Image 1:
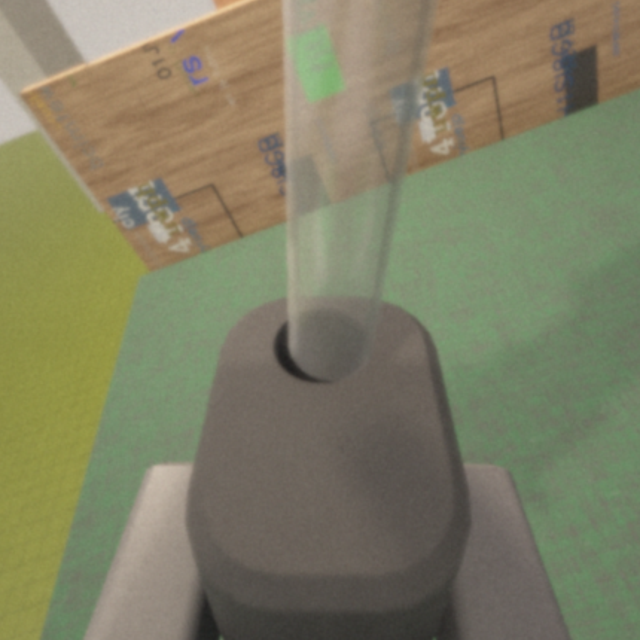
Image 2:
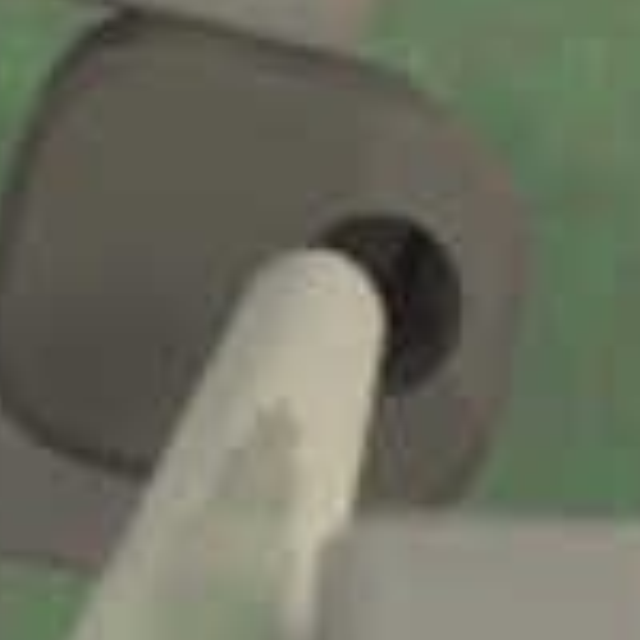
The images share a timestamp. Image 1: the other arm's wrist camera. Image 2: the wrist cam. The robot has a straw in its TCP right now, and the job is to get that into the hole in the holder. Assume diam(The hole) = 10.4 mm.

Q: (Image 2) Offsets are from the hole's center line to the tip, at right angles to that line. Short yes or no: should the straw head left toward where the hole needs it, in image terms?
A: No
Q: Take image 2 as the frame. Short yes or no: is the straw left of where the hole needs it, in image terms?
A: Yes
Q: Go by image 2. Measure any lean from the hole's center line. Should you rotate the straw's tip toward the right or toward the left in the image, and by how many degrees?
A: Toward the left, 8°
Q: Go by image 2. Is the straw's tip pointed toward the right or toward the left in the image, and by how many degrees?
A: Toward the right, 8°
